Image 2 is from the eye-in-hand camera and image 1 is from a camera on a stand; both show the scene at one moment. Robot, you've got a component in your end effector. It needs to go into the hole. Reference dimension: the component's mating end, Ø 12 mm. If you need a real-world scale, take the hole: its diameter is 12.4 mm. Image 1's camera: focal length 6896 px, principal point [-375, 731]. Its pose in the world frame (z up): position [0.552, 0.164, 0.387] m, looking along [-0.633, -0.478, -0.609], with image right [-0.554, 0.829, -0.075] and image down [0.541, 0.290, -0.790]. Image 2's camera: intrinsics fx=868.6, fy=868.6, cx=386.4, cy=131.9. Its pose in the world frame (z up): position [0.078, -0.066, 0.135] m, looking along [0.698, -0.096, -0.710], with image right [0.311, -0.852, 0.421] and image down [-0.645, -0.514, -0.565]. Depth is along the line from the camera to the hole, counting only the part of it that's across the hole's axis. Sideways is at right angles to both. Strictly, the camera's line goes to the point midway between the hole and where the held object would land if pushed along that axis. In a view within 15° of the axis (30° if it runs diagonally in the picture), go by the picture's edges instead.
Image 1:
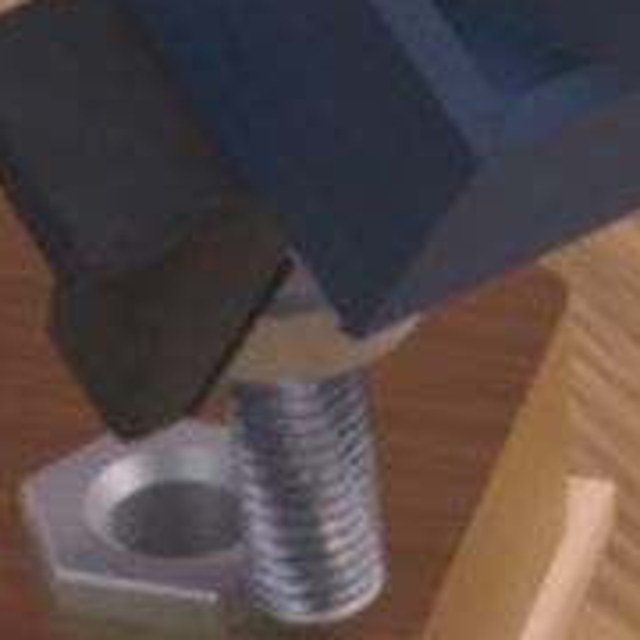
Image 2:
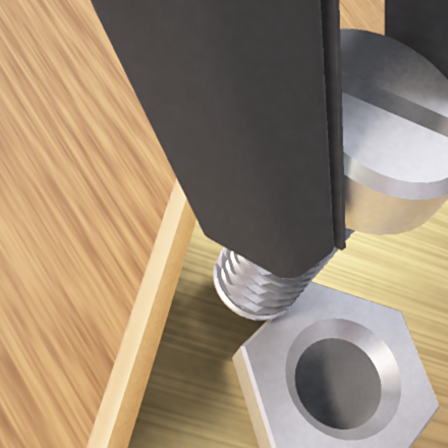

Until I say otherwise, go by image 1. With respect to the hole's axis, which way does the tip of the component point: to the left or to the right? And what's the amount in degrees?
right, 3 degrees

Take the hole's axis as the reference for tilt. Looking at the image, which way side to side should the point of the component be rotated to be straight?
Left

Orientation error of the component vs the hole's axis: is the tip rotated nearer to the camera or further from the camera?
further

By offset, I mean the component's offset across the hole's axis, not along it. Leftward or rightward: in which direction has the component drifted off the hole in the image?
Rightward

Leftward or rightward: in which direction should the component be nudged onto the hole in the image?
Leftward

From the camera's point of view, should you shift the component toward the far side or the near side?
The far side
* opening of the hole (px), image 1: [178, 502]
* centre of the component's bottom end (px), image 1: [315, 581]
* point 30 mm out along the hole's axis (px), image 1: [169, 214]
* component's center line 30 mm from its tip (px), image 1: [288, 303]
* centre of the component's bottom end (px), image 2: [253, 281]
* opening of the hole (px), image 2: [344, 377]
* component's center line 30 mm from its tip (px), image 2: [353, 149]
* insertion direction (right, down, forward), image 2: [-0.42, 0.57, 0.71]
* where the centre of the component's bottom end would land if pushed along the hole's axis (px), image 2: [252, 283]
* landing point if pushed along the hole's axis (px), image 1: [315, 587]

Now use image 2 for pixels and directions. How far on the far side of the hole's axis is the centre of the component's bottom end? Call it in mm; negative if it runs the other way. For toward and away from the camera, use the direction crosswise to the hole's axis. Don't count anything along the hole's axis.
1.2

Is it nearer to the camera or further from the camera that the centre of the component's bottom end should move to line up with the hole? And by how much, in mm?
nearer, 1.2 mm
